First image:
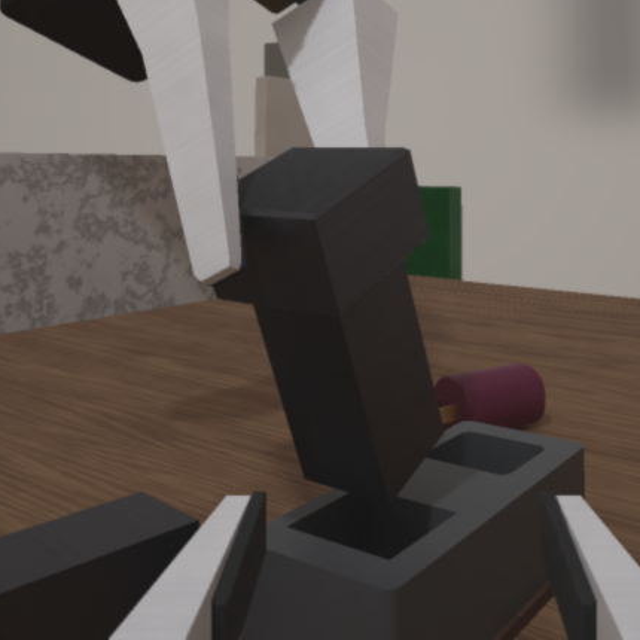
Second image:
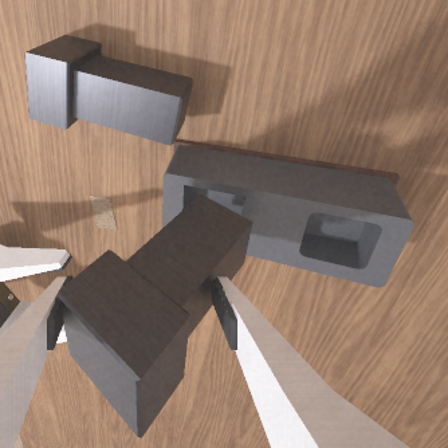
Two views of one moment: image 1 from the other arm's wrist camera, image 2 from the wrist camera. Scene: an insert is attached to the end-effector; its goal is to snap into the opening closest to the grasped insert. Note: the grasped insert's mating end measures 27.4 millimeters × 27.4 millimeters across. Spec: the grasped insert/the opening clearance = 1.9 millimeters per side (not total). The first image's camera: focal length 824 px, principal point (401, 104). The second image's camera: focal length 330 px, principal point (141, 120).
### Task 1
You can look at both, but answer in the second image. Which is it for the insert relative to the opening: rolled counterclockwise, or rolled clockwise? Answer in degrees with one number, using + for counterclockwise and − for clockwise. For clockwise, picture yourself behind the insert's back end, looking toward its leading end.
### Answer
-1

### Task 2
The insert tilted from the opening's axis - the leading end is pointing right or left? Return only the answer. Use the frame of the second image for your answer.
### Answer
right

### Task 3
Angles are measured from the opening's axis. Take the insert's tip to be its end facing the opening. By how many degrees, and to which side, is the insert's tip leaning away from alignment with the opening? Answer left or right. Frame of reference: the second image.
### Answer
23 degrees, right

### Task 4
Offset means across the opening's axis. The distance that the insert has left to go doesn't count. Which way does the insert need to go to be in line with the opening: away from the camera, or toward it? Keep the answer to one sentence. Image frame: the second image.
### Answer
It needs to go away from the camera.

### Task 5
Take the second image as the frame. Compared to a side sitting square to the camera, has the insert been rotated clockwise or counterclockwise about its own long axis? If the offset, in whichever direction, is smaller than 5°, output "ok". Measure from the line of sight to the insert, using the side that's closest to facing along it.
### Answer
counterclockwise

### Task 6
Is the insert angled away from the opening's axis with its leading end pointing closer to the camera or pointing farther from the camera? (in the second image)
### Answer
closer
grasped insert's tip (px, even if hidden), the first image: (376, 459)
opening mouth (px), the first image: (373, 519)
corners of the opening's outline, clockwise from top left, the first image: (285, 526), (360, 486), (457, 512), (389, 560)
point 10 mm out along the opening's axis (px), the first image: (373, 479)
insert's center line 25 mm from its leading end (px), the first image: (355, 378)
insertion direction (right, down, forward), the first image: [0.00, 1.00, -0.08]
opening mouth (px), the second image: (211, 213)
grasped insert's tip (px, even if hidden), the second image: (223, 226)
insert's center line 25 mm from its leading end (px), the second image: (194, 258)
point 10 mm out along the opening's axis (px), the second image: (208, 226)
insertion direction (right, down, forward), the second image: [0.33, -0.44, 0.83]
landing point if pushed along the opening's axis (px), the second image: (226, 210)
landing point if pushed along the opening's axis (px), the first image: (376, 505)
